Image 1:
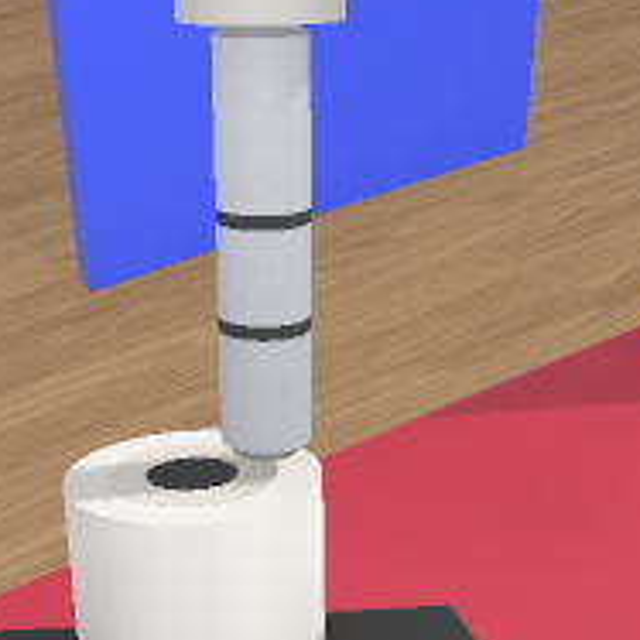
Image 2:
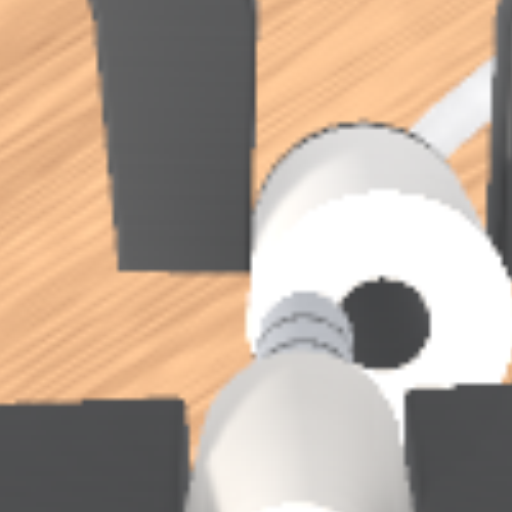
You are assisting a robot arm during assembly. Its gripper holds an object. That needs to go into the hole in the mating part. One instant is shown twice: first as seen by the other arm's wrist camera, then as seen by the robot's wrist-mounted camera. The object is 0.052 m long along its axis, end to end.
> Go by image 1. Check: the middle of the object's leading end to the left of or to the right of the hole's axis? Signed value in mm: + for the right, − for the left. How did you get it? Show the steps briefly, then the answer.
Tip at [266, 448], hole at [192, 473]
Gap along the axis ≈ 1.4 mm
Pushed straight in, it lands at [266, 466]
Its miss has a component of 74.8 px to the right
Scale that way ≈ 14.13 px/mm
Offset = 74.8 / 14.13 = 5.3 mm
Answer: 5.3

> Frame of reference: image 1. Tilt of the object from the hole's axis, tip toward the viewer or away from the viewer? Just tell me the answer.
Away
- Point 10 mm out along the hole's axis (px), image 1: [184, 337]
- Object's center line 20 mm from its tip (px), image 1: [262, 169]
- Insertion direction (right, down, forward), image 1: [0.05, 0.91, 0.41]
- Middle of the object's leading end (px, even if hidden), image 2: [305, 335]
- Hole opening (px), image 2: [382, 324]
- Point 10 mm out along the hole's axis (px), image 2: [390, 361]
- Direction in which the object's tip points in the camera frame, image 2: [0.01, -0.20, 0.98]
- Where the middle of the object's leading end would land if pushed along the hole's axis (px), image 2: [304, 330]
